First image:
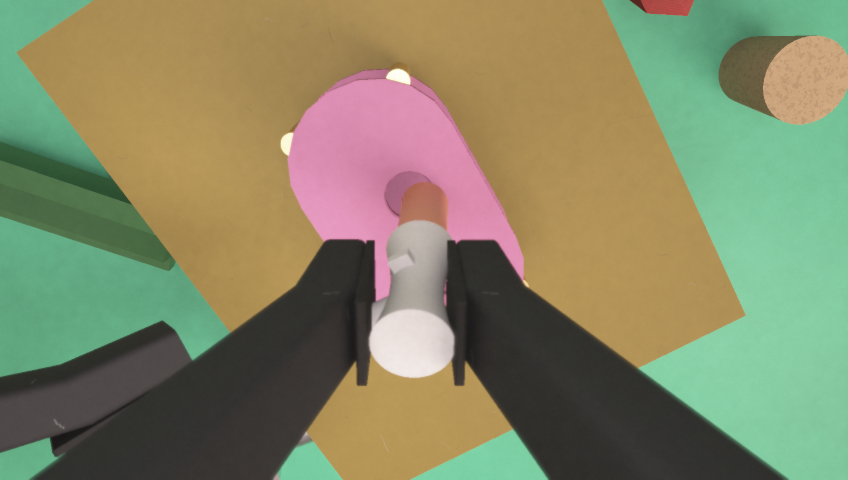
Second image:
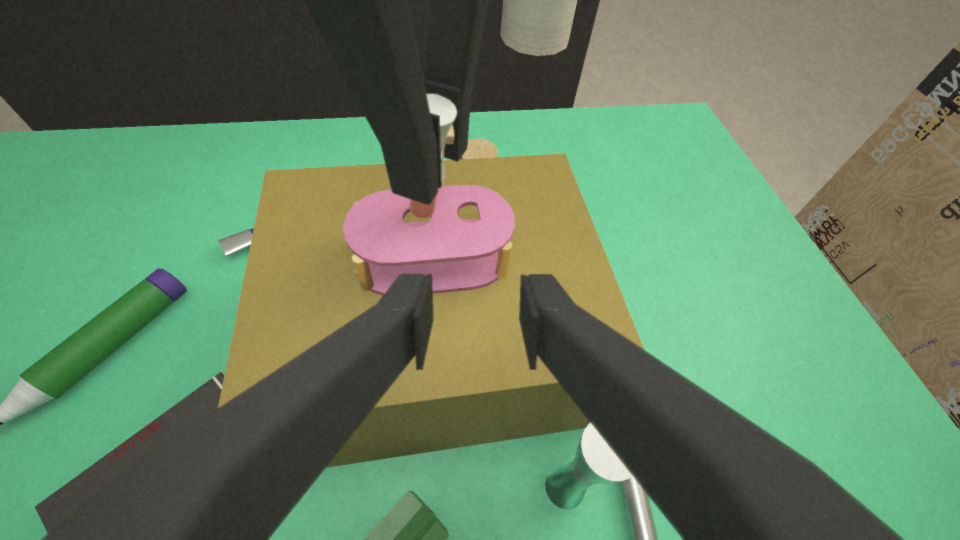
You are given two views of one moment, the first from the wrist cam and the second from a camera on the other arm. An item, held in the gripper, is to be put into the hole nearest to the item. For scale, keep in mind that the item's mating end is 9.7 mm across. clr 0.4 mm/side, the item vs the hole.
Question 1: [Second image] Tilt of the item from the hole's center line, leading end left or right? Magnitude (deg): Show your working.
Leading end at (422,208)
30 mm back along its center line: (429,152)
If it were straight, that would be at (416,143)
The difference has a component of 11.3 px right
At about 3.11 px/mm, that's 11.3 / 3.11 = 3.6 mm
Its rear end leans asin(3.6 / 30) = 7° that way, so its leading end points left
=> 7° left

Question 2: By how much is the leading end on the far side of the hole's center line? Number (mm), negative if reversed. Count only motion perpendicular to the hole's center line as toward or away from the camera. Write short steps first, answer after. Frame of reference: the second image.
The second image: leading end at (422,208), hole at (416,216)
The first image: leading end at (424,201), hole at (409,196)
Let g be the gap along the axis, d the offset away from the second image's camera, and s the offset to the right in the second image
s ≈ 2.2 mm
In the second image it looks 2.8 mm out along the axis: 0.68 g + 0.73 d - 0.01 s = 2.8
In the first image it looks 3.2 mm across the axis (right is positive): 0.86 d + 0.51 s = 3.2
Solving: g = 1.6 mm, d = 2.4 mm
=> 2.4

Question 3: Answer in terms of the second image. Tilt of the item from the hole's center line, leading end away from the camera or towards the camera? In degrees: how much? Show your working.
Leading end at (422,208)
30 mm back along its center line: (429,152)
If it were straight, that would be at (416,143)
The difference has a component of 8.2 px towards the camera
At about 2.0 px/mm, that's 8.2 / 2.0 = 4.1 mm
Its rear end leans asin(4.1 / 30) = 8° that way, so its leading end points away from the camera
=> 8° away
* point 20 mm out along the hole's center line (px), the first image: (409,226)
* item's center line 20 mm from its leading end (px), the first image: (420,250)
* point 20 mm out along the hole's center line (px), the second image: (413,176)
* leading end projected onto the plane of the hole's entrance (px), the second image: (422,211)
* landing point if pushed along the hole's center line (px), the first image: (424,199)
